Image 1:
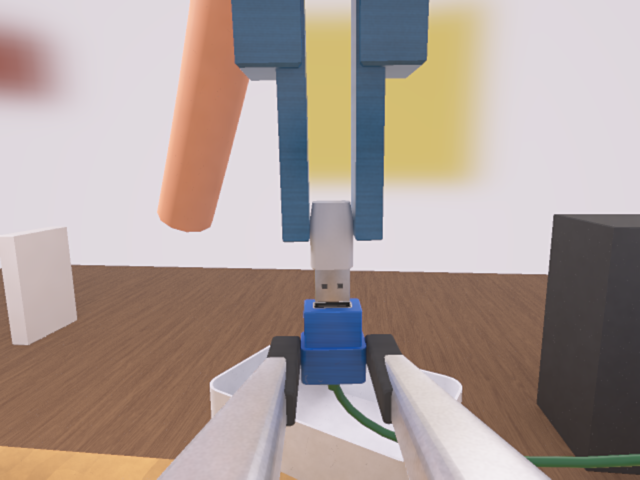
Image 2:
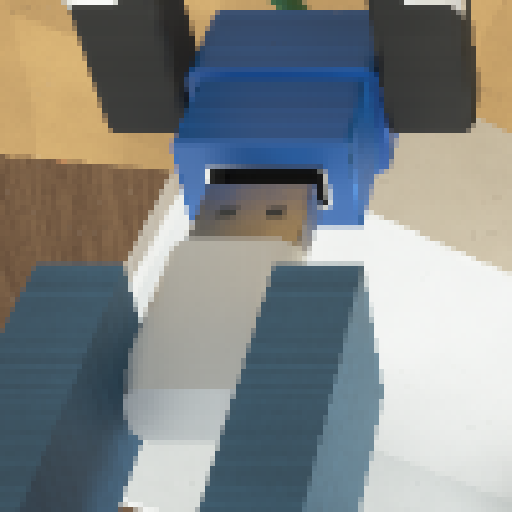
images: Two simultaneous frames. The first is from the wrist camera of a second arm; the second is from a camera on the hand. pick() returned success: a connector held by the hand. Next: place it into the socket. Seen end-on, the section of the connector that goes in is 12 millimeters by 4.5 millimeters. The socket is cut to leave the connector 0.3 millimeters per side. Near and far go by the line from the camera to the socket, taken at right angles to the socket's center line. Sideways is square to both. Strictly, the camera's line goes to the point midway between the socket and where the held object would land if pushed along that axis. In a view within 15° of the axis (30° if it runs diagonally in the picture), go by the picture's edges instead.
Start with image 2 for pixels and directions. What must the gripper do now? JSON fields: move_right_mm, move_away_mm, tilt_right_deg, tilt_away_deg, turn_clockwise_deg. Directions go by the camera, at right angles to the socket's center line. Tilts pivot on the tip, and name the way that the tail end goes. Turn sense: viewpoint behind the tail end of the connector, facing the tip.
{"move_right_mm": 0.0, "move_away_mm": 0.0, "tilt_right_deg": 0, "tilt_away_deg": 0, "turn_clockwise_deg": 0}
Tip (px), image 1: (332, 299)
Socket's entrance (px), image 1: (332, 304)
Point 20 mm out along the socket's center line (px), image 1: (331, 249)
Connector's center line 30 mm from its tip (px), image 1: (331, 214)
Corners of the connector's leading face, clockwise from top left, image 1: (315, 297), (348, 297), (349, 301), (315, 302)
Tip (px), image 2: (265, 198)
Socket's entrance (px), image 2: (268, 188)
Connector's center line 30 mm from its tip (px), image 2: (202, 385)
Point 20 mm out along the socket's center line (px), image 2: (229, 304)
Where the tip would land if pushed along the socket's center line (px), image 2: (268, 188)
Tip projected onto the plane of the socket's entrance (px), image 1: (332, 304)
